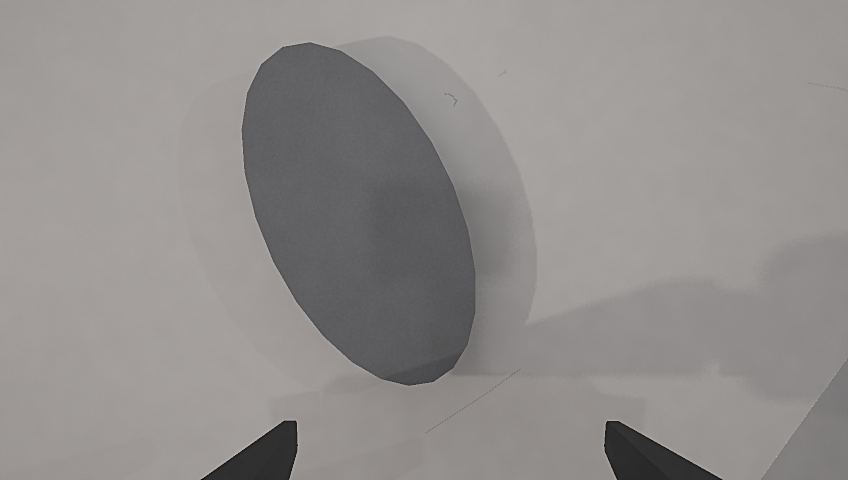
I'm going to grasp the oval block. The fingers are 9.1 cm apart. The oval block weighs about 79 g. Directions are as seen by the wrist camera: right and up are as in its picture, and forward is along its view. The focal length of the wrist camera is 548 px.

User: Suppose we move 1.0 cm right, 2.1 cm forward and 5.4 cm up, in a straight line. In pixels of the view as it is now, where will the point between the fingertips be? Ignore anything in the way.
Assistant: (478, 251)

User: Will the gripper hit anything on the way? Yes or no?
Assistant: Yes

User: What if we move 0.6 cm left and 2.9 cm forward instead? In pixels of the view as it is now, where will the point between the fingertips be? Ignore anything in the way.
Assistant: (428, 405)

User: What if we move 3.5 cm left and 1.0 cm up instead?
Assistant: (332, 399)
